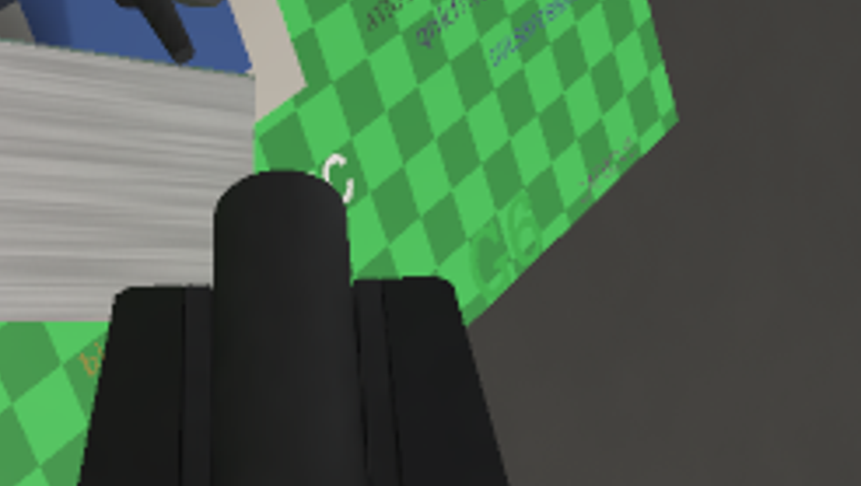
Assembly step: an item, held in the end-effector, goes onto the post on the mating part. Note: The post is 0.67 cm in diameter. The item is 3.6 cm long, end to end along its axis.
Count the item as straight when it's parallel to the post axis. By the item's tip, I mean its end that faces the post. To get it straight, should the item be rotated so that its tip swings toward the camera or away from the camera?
Toward the camera

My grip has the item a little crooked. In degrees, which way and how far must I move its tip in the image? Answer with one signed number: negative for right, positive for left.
19°

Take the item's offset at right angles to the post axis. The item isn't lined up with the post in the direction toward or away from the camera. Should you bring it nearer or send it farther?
Nearer

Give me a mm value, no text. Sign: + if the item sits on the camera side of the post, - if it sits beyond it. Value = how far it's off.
-6

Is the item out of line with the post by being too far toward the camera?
No
